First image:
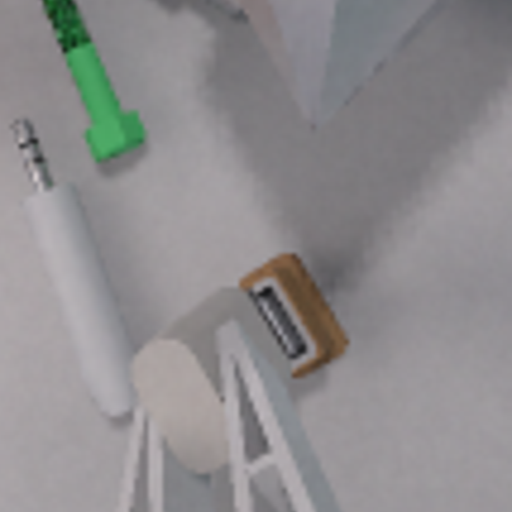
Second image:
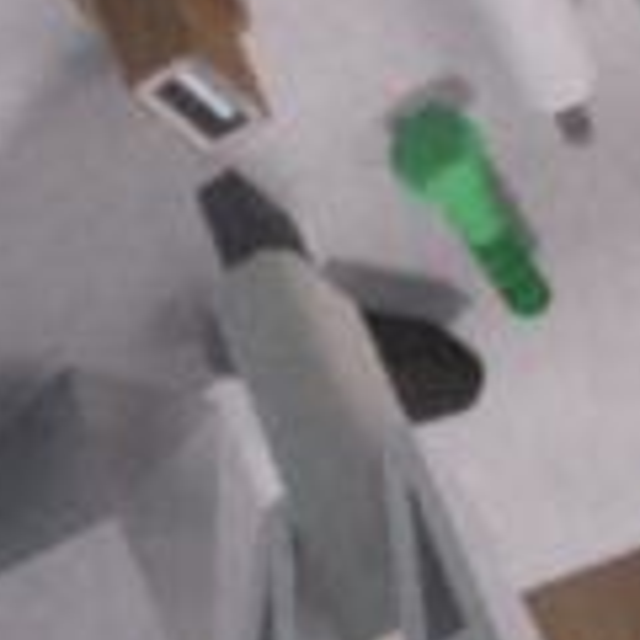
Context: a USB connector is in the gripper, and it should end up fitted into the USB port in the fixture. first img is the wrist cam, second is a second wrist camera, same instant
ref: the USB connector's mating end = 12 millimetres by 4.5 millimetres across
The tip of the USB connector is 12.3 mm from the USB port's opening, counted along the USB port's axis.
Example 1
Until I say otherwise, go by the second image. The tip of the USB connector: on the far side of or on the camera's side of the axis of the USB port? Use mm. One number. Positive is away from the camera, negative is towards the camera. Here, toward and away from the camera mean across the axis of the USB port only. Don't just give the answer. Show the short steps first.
The second image: leading end at (245, 205), USB port at (201, 105)
The first image: leading end at (259, 327), USB port at (277, 324)
Let g be the gap along the axis, d the offset away from the second image's camera, and s the offset to the right in the second image
s ≈ 0.3 mm
In the second image it looks 10.3 mm out along the axis: 0.79 g + 0.62 d = 10.3
In the first image it looks -1.1 mm across the axis (down is positive): -0.94 d - 0.34 s = -1.1
Solving: g = 12.2 mm, d = 1.1 mm
Answer: 1.1
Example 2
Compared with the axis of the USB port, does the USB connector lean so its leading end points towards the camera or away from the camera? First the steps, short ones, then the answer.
Leading end at (245, 205)
30 mm back along its center line: (349, 462)
If it were straight, that would be at (352, 474)
The difference has a component of 11.5 px towards the camera
At about 5.77 px/mm, that's 11.5 / 5.77 = 2.0 mm
Its tail end leans asin(2.0 / 30) = 4° that way, so its leading end points away from the camera
Answer: away
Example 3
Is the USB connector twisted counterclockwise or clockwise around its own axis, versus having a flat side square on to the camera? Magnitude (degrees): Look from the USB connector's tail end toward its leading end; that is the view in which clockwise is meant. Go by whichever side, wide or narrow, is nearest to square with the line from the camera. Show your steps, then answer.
Across its leading end, its midline runs from (226, 218) to (264, 193)
Square to the camera, that would run from (223, 215) to (267, 196)
So it's rolled about 18° counterclockwise
Answer: counterclockwise, 18 deg
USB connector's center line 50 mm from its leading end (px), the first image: (185, 405)
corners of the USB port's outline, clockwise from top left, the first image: (246, 298), (270, 284), (310, 350), (285, 365)
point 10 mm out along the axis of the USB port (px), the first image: (266, 332)
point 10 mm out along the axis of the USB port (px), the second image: (232, 182)
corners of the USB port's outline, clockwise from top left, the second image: (149, 90), (189, 64), (252, 119), (213, 144)
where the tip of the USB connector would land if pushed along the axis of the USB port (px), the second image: (207, 109)
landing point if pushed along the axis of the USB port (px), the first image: (274, 318)
